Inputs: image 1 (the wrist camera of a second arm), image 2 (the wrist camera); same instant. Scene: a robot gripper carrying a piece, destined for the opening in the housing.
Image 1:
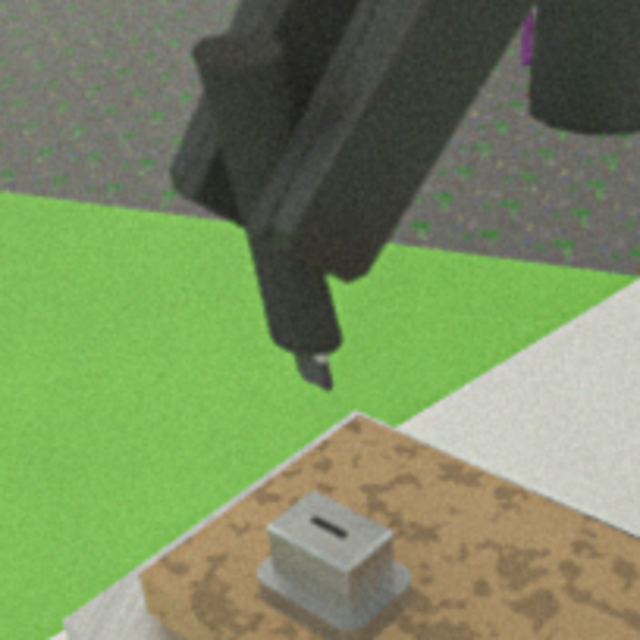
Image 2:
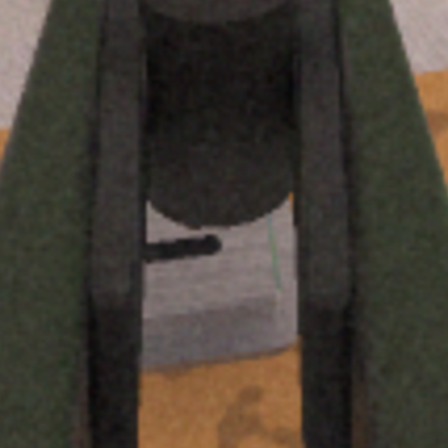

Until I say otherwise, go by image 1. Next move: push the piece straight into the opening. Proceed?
No. Swing the piece's tail end 6.4° right and 6.9° away from the camera, pivoting on its leading end. Move the piece 0.003 m toward the camera. Then slide it straight in.
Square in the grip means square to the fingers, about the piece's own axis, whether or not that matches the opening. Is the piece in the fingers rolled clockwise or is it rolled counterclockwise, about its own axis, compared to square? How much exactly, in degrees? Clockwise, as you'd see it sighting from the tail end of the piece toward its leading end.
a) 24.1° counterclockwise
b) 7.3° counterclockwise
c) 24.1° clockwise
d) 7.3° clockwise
b
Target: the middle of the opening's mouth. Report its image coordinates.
[329, 527]
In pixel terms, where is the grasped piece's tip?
[317, 383]
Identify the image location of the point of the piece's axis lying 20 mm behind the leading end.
[278, 225]
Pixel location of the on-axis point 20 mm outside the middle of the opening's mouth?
[315, 384]
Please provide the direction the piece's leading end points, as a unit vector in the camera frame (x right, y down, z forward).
[0.15, 0.69, 0.71]
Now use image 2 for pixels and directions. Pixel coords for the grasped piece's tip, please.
[220, 221]
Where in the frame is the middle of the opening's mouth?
[180, 249]
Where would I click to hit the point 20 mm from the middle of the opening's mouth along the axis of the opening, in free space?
[186, 186]
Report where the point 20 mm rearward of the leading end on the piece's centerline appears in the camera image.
[220, 96]
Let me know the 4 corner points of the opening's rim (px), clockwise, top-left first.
[137, 244], [219, 233], [222, 253], [140, 264]
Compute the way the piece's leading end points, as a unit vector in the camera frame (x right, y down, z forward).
[0.00, 0.43, 0.90]
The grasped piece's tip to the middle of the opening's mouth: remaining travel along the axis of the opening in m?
0.018 m
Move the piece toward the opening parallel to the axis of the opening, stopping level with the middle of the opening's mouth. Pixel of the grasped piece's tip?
[212, 276]
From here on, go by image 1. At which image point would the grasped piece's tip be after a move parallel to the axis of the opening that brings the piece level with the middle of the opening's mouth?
[329, 511]
